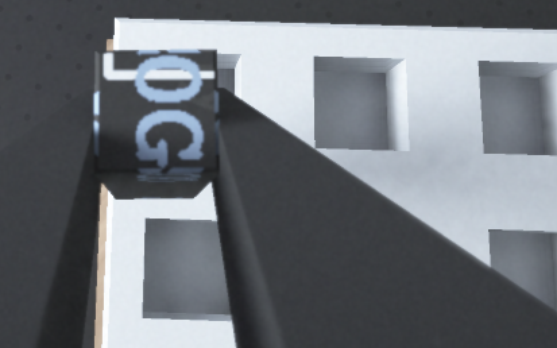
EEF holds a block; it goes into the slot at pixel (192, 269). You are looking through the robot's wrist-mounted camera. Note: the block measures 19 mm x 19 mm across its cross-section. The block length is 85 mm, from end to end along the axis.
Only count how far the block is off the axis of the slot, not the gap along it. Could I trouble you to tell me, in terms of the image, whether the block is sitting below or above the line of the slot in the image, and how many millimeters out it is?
Above, 26.6 mm

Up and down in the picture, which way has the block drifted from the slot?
Up

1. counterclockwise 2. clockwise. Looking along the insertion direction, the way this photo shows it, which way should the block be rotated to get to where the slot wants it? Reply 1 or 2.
2

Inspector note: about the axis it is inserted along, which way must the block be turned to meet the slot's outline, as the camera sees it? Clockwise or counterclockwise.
clockwise

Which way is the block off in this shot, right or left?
It's off to the left.

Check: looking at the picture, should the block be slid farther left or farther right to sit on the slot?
Farther right

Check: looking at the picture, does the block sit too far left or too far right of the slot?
Too far left
